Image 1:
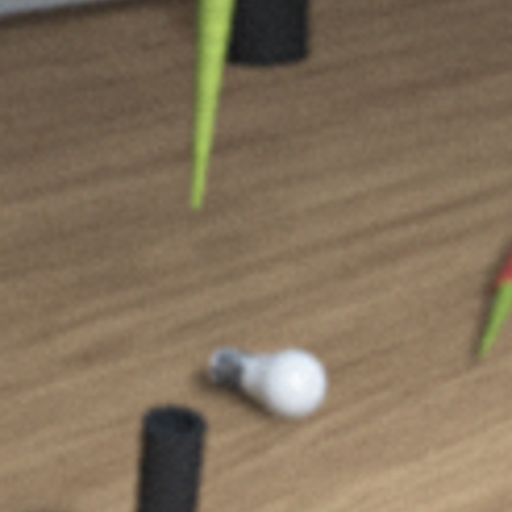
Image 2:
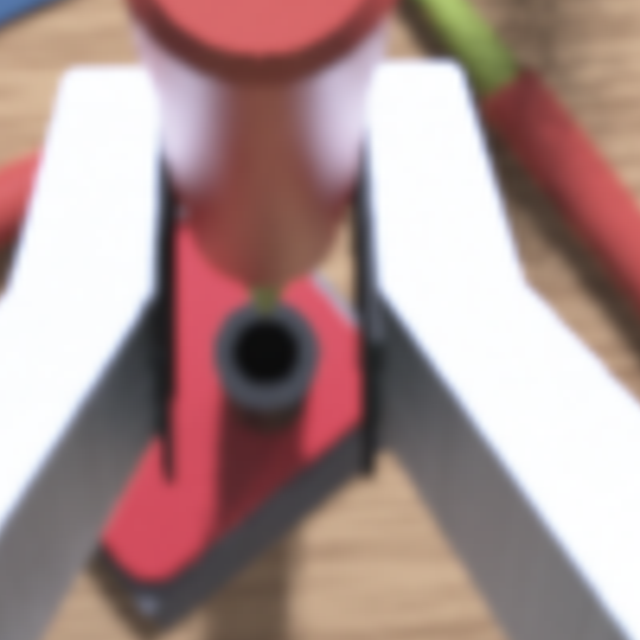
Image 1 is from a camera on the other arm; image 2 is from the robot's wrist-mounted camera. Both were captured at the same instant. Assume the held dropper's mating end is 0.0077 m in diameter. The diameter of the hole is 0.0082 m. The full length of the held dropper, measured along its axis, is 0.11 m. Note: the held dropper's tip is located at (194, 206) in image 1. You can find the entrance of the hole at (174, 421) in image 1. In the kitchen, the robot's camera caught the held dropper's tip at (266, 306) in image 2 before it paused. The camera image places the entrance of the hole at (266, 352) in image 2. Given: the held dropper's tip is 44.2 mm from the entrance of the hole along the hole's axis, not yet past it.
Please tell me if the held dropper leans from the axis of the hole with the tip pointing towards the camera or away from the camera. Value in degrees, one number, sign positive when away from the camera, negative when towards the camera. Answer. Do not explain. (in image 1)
0
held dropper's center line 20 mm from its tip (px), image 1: (205, 92)
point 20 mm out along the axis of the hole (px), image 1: (183, 329)
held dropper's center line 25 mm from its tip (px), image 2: (265, 269)
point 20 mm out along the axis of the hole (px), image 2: (266, 333)
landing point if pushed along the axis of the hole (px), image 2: (266, 353)
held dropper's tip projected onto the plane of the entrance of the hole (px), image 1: (174, 421)
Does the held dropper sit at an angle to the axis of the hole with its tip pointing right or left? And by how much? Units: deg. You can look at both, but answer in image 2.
0°
